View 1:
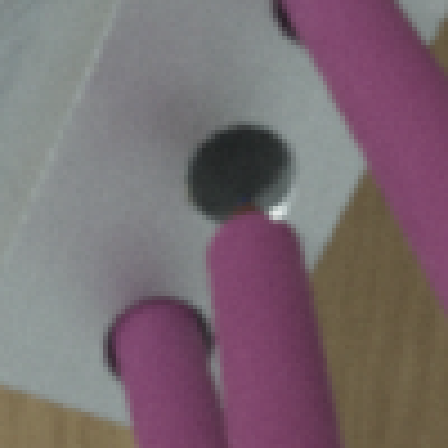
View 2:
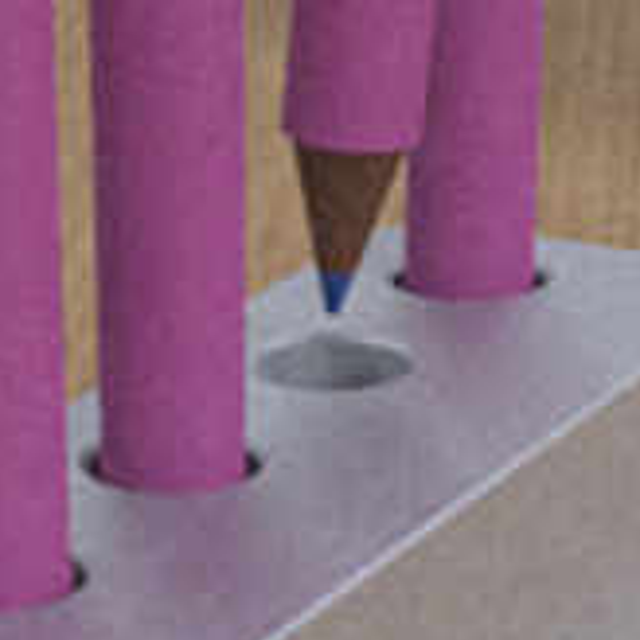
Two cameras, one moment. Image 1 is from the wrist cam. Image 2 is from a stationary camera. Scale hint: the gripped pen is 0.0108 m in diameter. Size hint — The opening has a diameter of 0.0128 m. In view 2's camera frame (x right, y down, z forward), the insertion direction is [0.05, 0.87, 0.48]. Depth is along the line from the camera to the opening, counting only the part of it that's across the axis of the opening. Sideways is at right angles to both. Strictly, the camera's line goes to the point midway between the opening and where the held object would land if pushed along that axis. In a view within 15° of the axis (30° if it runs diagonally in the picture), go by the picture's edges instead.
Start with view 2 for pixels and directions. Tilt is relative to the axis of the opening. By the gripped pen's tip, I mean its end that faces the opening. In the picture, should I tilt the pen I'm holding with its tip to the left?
No
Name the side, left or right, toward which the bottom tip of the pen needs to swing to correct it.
right
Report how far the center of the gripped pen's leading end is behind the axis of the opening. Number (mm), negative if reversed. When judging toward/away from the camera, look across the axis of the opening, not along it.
1.5
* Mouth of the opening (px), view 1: [241, 178]
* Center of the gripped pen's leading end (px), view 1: [245, 201]
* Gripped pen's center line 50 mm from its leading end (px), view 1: [281, 422]
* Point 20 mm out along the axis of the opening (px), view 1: [269, 250]
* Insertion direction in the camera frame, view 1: [0.00, -0.51, 0.86]
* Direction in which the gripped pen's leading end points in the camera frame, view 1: [0.08, -0.53, 0.84]
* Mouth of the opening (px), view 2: [330, 360]
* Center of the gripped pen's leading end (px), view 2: [332, 313]
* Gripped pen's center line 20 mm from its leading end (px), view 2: [357, 58]
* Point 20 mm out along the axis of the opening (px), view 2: [332, 108]
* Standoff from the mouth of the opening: 3.4 mm
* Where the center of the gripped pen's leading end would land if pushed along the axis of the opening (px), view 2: [331, 354]
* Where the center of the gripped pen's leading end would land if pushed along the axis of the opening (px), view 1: [241, 190]
